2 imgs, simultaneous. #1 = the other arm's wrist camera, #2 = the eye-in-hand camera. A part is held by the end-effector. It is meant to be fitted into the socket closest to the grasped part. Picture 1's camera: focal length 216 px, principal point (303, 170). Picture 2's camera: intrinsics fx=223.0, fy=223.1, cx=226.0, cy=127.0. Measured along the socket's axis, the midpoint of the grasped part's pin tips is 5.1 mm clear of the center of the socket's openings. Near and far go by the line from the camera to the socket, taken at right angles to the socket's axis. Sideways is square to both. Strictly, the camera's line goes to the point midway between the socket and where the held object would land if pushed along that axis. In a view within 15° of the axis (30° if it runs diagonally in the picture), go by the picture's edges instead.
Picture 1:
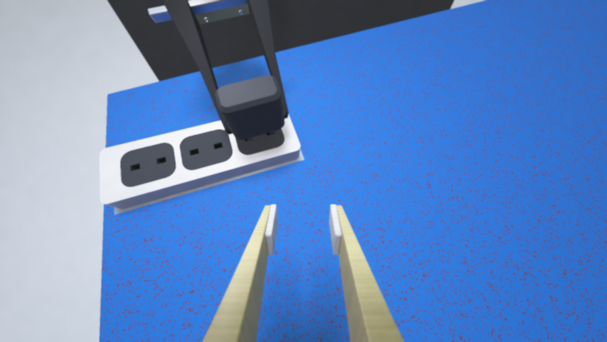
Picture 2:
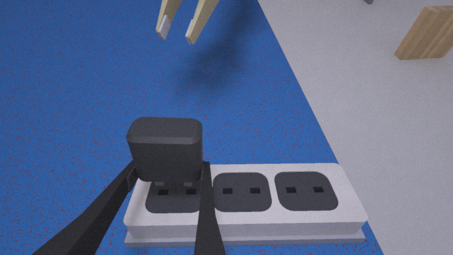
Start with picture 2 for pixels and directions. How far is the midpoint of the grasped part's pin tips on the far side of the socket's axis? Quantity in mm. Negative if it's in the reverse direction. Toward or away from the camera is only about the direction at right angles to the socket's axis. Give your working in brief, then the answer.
Picture 2: leading end at (174, 184), socket at (177, 191)
Picture 1: leading end at (261, 134), socket at (259, 135)
Let g be the gap along the axis, d the offset away from picture 2's camera, and s the offset to the right in picture 2
s ≈ -0.9 mm
In picture 2 it looks 6.1 mm out along the axis: 0.59 g + 0.81 d = 6.1
In picture 1 it looks 0.0 mm out along the axis: 0.54 g - 0.78 d - 0.33 s = 0.0
Solving: g = 5.0 mm, d = 3.9 mm
=> 3.9
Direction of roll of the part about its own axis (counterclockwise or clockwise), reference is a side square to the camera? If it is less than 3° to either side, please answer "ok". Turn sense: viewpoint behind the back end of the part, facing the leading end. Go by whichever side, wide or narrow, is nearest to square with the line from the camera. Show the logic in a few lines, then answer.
Across its leading end, its midline runs from (156, 183) to (192, 184)
Square to the camera, that would run from (155, 188) to (192, 180)
So it's rolled about 16° clockwise
=> Clockwise
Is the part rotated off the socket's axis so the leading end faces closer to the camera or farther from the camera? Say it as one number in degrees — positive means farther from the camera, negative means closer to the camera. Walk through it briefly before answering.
Leading end at (174, 184)
50 mm back along its center line: (166, 137)
If it were straight, that would be at (162, 137)
The difference has a component of 1.0 px closer to the camera
At about 1.0 px/mm, that's 1.0 / 1.0 = 1.0 mm
Its back end leans asin(1.0 / 50) = 1° that way, so its leading end points farther from the camera
=> 1
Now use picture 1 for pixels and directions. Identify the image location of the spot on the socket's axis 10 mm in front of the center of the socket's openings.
(257, 129)
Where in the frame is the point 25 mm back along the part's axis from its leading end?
(256, 119)
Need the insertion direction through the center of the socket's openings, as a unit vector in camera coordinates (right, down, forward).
[-0.06, 0.38, 0.92]
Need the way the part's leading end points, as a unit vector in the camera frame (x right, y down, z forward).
[-0.01, 0.37, 0.93]
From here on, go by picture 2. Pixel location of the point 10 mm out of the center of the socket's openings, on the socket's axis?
(175, 183)
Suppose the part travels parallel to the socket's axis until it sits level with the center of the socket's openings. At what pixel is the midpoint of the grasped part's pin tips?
(175, 188)
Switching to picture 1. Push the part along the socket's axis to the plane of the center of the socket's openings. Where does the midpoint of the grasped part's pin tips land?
(262, 137)
